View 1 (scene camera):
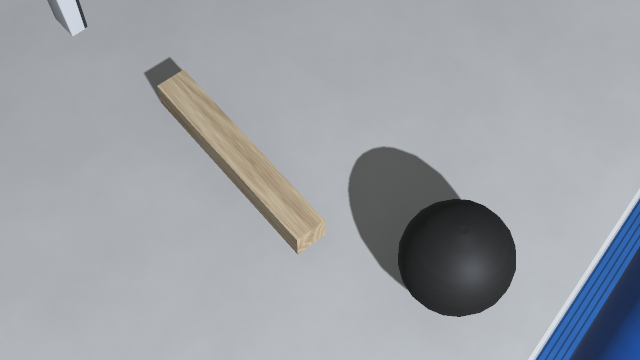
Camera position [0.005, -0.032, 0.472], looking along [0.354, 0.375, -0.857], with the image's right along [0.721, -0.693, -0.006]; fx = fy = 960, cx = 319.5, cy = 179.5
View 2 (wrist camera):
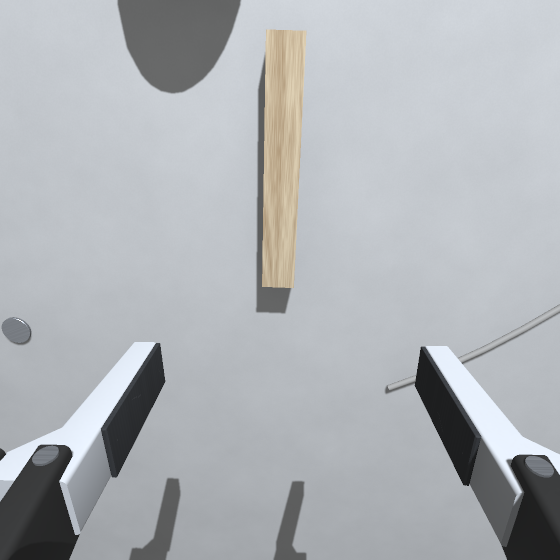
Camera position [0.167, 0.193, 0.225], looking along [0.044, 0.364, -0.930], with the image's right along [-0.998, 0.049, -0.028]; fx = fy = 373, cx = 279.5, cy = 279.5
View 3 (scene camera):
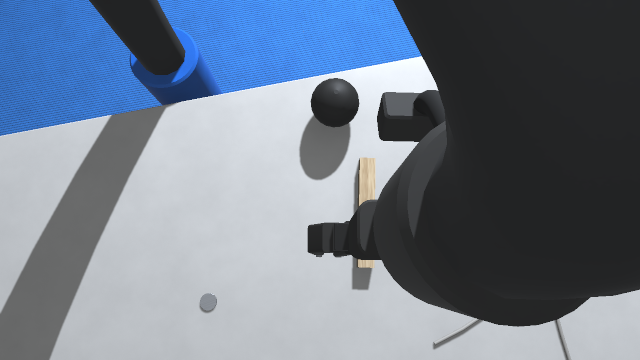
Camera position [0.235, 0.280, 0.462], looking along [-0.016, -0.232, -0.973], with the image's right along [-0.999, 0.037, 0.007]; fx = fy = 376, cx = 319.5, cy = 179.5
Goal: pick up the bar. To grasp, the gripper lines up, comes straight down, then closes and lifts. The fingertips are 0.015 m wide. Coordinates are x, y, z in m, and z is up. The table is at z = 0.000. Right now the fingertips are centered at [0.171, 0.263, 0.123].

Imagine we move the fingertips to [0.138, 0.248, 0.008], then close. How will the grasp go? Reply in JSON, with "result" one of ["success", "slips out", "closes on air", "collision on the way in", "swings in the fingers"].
{"result": "collision on the way in"}

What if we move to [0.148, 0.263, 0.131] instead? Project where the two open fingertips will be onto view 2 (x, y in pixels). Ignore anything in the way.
[227, 376] and [502, 380]
